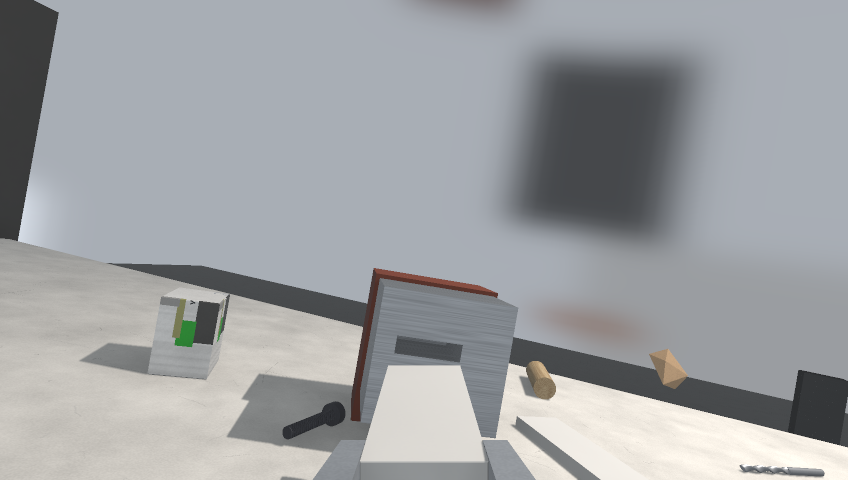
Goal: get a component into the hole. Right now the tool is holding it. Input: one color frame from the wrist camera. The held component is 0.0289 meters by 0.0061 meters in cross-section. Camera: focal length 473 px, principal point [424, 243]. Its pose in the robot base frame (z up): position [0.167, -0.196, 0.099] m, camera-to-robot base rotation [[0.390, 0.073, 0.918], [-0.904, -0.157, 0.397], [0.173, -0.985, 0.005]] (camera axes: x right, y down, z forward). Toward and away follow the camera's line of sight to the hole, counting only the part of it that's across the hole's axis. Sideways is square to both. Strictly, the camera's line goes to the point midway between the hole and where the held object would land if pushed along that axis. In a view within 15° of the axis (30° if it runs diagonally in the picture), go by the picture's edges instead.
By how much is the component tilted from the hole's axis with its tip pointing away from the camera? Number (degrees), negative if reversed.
5
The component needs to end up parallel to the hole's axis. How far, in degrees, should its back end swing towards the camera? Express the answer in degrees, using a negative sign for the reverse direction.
-5
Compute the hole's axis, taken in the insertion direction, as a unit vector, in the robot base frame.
[0.85, 0.53, 0.00]
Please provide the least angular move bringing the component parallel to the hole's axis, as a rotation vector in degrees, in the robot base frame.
[0, 0, 8]
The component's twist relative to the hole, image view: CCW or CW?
CCW
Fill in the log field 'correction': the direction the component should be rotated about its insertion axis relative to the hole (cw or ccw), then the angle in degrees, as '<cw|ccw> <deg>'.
cw 10
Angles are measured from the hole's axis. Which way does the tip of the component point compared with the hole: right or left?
Right
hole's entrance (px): [428, 349]
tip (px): [424, 372]
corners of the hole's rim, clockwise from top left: [397, 335], [462, 345], [459, 362], [394, 353]
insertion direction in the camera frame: [-0.14, -0.02, 0.99]
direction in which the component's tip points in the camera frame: [0.00, 0.00, 1.00]
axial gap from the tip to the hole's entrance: 26.5 mm
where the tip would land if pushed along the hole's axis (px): [415, 356]
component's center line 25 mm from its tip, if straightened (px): [434, 393]
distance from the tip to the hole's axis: 6.7 mm
